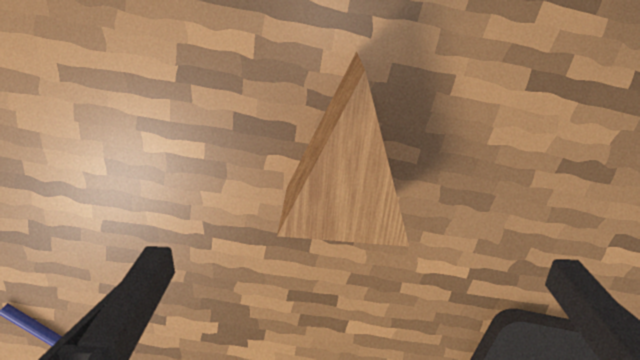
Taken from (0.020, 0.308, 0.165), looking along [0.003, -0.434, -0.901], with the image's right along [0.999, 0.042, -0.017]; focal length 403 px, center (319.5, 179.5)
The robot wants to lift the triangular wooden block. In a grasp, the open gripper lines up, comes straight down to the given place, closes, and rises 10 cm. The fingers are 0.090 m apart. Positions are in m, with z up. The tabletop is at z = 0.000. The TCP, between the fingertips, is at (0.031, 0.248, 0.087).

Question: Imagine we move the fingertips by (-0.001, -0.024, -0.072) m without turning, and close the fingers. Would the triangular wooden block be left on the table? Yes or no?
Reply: No

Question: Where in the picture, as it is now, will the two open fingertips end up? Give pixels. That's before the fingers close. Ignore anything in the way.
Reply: (237, 203) and (447, 210)

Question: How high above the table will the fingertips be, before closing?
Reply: 0.015 m

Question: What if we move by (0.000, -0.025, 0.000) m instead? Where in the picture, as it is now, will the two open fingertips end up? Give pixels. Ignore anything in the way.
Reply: (184, 334) and (521, 345)

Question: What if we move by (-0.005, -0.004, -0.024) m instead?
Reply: (187, 219) and (489, 228)
